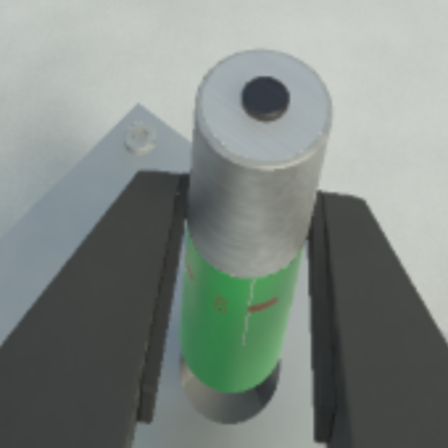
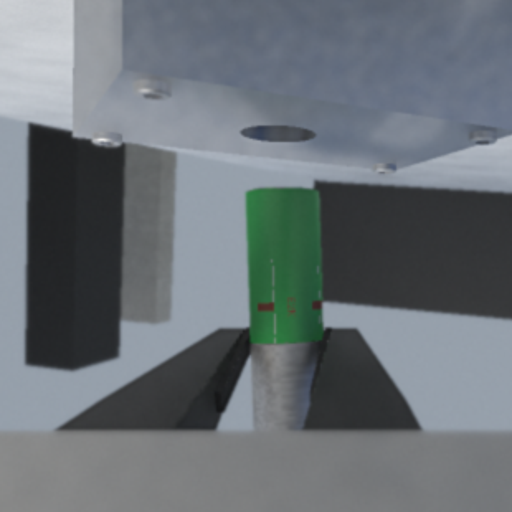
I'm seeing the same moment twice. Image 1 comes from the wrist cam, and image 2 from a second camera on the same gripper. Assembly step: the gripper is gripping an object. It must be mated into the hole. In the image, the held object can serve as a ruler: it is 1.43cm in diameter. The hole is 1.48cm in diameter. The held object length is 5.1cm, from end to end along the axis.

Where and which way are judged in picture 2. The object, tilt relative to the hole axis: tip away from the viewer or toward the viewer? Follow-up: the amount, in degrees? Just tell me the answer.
Toward, 1 degree
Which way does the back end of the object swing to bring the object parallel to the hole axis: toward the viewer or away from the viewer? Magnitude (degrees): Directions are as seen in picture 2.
Toward, 1 degree
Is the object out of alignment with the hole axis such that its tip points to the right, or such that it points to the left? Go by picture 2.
Left
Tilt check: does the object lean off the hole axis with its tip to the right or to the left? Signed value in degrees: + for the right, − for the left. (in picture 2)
-2
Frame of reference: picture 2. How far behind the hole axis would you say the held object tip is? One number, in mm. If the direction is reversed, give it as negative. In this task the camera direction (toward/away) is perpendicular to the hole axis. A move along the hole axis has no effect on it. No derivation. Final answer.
-0.7
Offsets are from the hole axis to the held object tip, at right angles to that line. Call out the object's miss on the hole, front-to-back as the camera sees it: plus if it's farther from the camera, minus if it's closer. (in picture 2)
-0.7 mm
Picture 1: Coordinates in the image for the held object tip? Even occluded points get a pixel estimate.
[231, 332]
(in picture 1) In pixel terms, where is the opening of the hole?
[230, 362]
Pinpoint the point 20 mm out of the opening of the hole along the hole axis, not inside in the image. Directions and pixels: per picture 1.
[244, 298]
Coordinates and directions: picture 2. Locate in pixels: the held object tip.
[282, 190]
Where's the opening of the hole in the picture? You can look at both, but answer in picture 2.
[278, 134]
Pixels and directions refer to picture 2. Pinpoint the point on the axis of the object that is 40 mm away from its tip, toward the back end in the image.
[289, 395]
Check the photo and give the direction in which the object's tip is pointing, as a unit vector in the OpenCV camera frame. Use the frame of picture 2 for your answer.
[-0.03, -1.00, -0.02]
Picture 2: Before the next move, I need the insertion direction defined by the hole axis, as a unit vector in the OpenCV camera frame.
[0.00, -1.00, 0.00]
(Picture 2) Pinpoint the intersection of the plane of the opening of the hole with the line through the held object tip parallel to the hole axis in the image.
[282, 133]
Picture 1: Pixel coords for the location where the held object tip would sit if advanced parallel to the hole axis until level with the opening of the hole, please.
[224, 366]
